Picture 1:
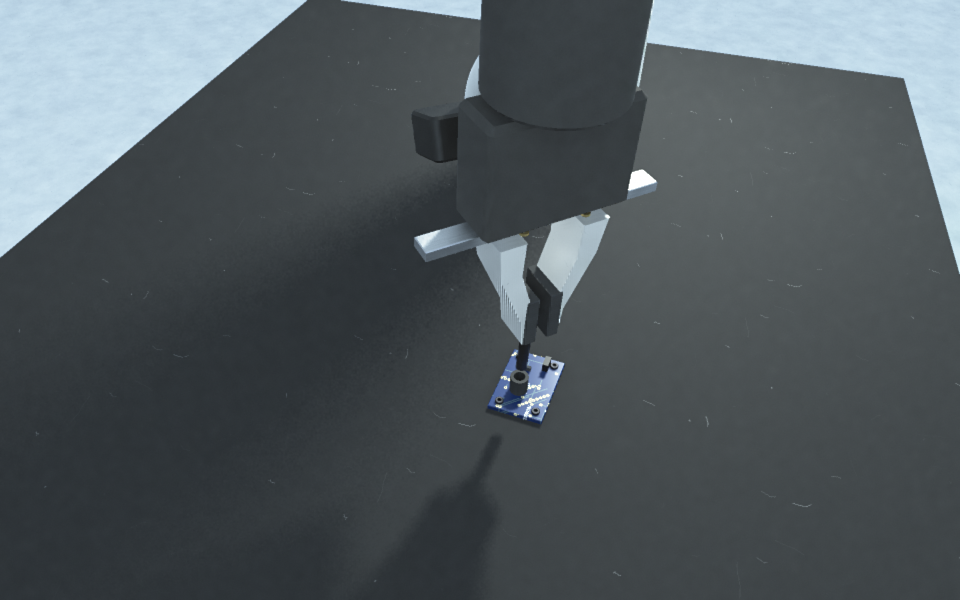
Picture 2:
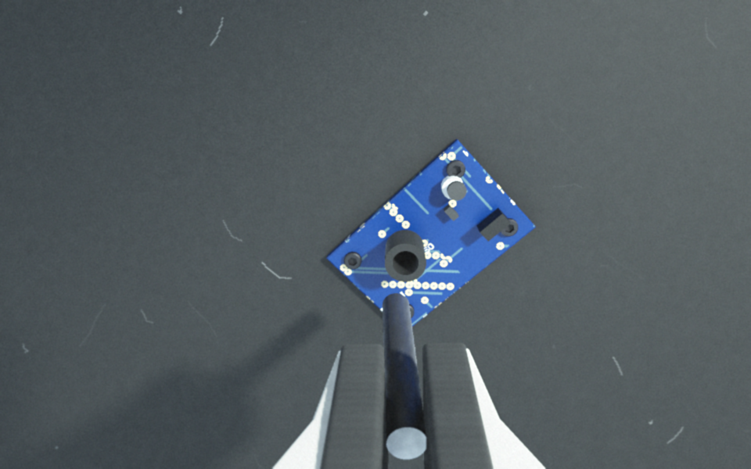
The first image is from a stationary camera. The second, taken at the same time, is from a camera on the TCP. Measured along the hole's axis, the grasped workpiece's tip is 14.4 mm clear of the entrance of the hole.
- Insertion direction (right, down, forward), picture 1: [-0.03, 0.74, 0.67]
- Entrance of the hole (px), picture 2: (405,263)

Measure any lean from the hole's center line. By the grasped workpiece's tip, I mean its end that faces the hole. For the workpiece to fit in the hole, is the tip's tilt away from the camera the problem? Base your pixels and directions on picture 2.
No

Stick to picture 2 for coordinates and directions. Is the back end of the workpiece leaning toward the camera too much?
No

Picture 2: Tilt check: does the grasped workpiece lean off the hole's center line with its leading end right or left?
Left

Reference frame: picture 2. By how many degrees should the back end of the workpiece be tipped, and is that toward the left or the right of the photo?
2.2°, toward the left.

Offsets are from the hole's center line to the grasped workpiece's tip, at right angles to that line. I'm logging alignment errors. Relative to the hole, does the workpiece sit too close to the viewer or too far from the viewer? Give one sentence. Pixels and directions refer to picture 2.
It sits too far from the viewer.
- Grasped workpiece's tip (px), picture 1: (521,366)
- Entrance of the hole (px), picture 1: (519,376)
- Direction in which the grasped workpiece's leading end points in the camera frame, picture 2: [-0.01, -0.36, 0.93]
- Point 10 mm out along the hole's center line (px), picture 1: (520,364)

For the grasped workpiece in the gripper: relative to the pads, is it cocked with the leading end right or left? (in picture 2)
Left
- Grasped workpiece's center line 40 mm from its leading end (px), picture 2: (405,423)
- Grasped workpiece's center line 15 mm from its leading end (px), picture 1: (524,348)
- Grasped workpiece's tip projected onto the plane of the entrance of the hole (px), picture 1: (519,383)
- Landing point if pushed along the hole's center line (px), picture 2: (395,279)

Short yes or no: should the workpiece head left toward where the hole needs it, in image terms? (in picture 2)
No

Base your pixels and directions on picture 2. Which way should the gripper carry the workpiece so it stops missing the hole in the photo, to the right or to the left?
It should carry it to the right.
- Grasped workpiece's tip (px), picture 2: (395,305)
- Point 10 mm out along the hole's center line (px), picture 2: (406,279)
